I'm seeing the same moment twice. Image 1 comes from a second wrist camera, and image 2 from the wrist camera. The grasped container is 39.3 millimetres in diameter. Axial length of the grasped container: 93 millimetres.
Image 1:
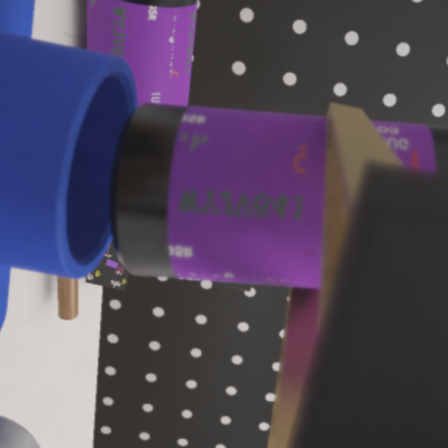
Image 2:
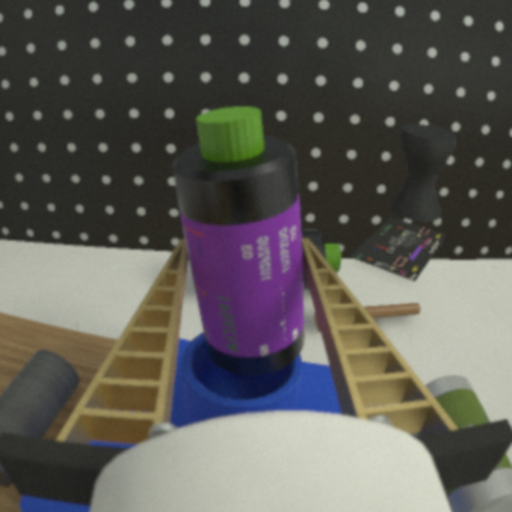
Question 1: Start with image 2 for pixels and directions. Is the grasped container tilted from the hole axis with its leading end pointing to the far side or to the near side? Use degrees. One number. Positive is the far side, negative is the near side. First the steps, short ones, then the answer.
Leading end at (255, 343)
50 mm back along its center line: (243, 236)
If it were straight, that would be at (261, 236)
The difference has a component of 0.5 px to the far side
At about 1.44 px/mm, that's 0.5 / 1.44 = 0.3 mm
Its tail end leans asin(0.3 / 50) = 0° that way
Answer: 0
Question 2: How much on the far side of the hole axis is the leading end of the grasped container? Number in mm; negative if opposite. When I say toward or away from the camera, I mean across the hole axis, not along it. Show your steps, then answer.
Image 2: leading end at (255, 343), hole at (242, 360)
Image 1: leading end at (135, 188), hole at (105, 169)
Let g be the gap along the axis, d the offset away from image 2's camera, and s the offset to the right in image 2
s ≈ 5.1 mm
In image 2 it looks 6.7 mm out along the axis: 0.7 g + 0.71 d - 0.01 s = 6.7
In image 1 it looks 7.2 mm out along the axis: 0.96 g + 0.25 d + 0.12 s = 7.2
Solving: g = 5.9 mm, d = 3.7 mm
Answer: 3.7
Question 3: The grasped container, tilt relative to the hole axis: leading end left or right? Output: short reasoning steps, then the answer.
Leading end at (255, 343)
50 mm back along its center line: (243, 236)
If it were straight, that would be at (261, 236)
The difference has a component of 18.5 px left
At about 2.93 px/mm, that's 18.5 / 2.93 = 6.3 mm
Its tail end leans asin(6.3 / 50) = 7° that way, so its leading end points right
Answer: Right
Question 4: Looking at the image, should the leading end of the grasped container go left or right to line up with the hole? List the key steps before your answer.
Leading end at (255, 343), hole at (242, 360)
Gap along the axis ≈ 5.8 mm
Pushed straight in, it lands at (255, 354)
Its miss has a component of 12.6 px right
Scale that way ≈ 2.47 px/mm
Offset = 12.6 / 2.47 = 5.1 mm
Answer: Left
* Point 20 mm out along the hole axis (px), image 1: (196, 186)
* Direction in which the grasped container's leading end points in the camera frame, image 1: [-1.00, -0.07, -0.04]
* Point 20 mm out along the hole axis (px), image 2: (243, 323)
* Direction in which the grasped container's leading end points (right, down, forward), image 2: [0.13, 0.91, 0.40]
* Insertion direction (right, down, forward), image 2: [0.00, 0.91, 0.42]
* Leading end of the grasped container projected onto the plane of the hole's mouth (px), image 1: (109, 183)
